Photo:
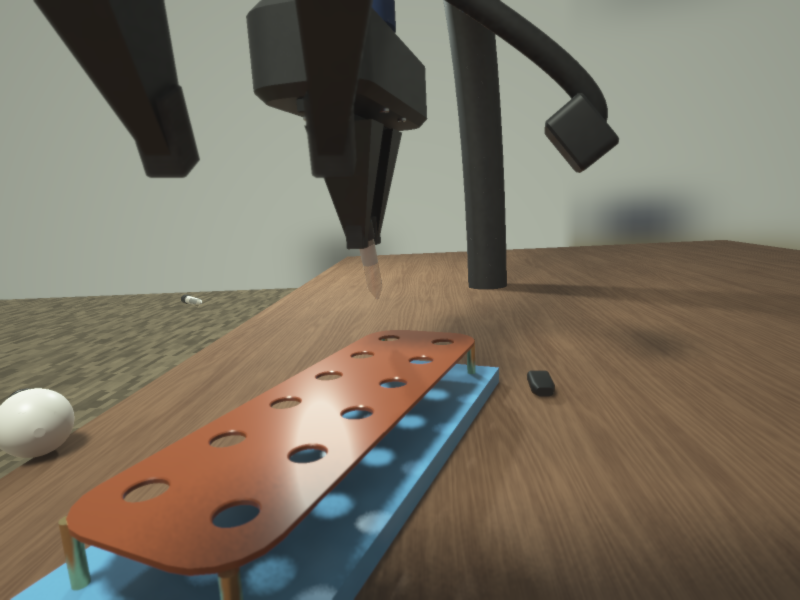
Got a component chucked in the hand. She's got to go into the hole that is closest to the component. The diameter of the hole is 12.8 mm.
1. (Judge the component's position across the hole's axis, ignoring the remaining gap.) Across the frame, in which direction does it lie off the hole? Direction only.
left
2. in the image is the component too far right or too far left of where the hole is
too far left
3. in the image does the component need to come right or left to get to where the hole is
right
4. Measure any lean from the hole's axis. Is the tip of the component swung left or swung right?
It's swung right.
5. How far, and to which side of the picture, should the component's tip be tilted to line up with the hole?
7° to the left
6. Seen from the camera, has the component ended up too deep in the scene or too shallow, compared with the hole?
Too deep
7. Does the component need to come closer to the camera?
Yes.
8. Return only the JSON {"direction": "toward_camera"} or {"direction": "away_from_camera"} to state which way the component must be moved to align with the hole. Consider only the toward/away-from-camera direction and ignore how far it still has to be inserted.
{"direction": "toward_camera"}
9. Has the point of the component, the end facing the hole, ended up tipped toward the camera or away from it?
Away from it
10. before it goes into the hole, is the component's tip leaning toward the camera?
no
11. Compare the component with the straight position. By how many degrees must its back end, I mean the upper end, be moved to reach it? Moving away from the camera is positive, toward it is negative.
+21°
